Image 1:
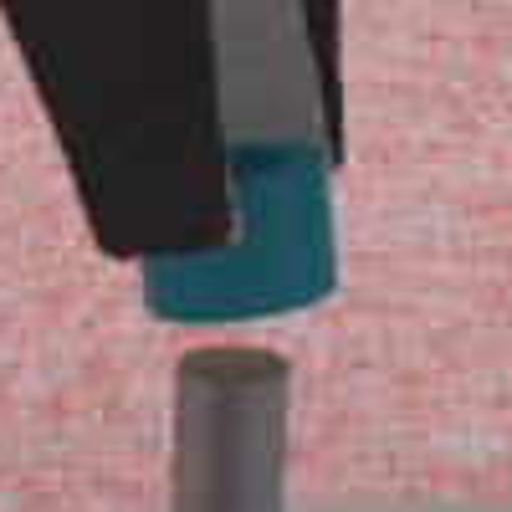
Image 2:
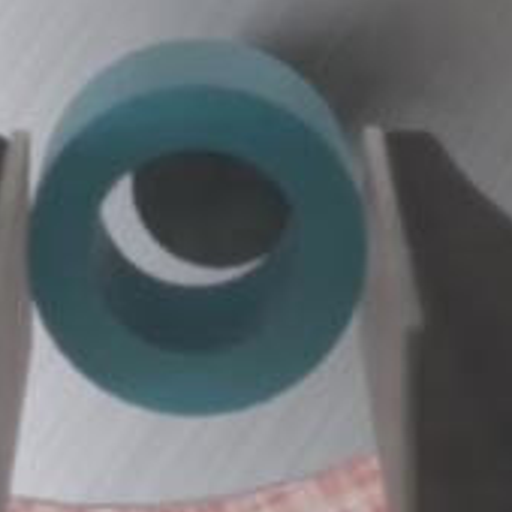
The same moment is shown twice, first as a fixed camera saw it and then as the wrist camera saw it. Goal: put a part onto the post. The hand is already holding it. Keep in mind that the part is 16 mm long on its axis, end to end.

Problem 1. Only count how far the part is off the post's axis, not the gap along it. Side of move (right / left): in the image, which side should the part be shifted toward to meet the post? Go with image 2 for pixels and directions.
Right
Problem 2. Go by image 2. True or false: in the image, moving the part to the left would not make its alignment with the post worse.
False
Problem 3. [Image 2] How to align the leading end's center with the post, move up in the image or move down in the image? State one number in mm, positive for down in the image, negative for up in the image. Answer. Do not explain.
0
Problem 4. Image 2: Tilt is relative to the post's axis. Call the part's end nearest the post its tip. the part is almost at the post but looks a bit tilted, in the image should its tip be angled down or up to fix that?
its tip should be angled down.
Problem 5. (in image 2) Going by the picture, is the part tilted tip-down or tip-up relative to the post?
tip-up
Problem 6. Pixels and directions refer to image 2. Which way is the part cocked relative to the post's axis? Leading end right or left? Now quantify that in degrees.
Left, 1.2°
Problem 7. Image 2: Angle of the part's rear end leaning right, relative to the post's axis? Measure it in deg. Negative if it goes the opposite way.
+1.2
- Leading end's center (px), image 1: x=241, y=295
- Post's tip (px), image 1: x=233, y=363
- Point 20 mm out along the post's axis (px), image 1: x=240, y=203
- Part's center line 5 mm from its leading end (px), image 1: x=236, y=255
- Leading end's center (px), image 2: x=196, y=191
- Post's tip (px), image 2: x=219, y=179
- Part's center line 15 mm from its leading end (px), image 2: x=196, y=248
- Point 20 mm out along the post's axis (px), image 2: x=216, y=207
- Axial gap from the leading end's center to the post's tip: 8 mm
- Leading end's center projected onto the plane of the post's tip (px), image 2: x=198, y=180
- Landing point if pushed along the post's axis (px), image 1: x=238, y=359
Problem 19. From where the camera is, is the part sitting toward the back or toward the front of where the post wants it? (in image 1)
back
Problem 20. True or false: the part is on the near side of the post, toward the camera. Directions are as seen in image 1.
False
